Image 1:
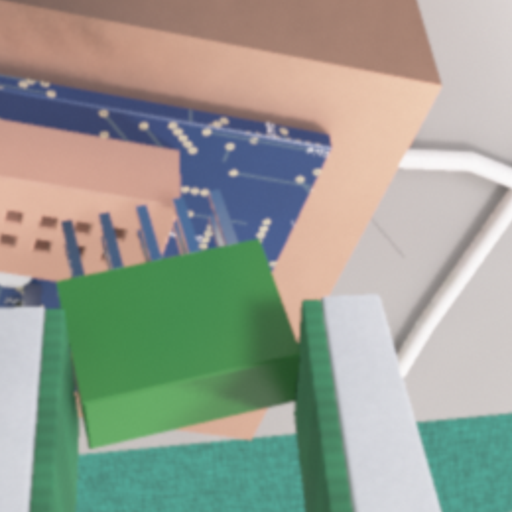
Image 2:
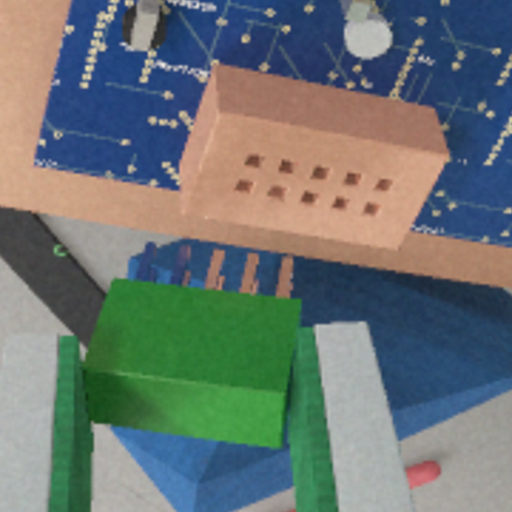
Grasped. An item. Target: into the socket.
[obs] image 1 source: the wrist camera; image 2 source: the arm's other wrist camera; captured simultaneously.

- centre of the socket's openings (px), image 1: (44, 234)
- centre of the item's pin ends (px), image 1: (141, 220)
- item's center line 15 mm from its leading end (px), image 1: (167, 310)
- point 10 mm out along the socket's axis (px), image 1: (40, 288)
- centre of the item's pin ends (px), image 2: (219, 266)
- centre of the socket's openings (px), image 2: (315, 187)
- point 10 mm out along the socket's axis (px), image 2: (323, 234)
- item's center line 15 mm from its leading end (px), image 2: (201, 337)
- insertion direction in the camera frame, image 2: [-0.03, -0.64, 0.76]
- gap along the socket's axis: 6.4 mm
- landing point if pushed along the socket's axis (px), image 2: (217, 235)
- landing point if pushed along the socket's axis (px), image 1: (141, 186)

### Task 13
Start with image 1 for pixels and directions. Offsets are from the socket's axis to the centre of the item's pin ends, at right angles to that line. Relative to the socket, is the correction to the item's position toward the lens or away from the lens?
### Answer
Away from the lens

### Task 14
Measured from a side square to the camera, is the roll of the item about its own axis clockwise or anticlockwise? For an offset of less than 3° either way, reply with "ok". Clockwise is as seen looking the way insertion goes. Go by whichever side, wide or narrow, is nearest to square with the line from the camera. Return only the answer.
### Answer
clockwise

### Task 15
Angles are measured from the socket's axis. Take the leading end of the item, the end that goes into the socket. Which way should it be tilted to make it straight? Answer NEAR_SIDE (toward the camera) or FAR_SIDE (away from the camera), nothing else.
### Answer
FAR_SIDE

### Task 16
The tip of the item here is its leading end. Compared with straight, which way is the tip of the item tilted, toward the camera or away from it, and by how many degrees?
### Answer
Toward the camera, 4°

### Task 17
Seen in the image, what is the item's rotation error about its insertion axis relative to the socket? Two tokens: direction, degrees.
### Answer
anticlockwise 16

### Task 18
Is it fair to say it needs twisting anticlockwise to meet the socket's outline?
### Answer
No

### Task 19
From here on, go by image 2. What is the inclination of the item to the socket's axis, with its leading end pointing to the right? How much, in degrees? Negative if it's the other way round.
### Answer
12

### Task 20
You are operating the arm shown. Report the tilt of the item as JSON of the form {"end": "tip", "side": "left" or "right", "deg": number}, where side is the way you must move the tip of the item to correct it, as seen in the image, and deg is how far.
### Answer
{"end": "tip", "side": "left", "deg": 12}

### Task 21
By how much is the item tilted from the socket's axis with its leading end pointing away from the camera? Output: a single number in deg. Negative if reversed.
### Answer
6

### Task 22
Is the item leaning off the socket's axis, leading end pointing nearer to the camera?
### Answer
no
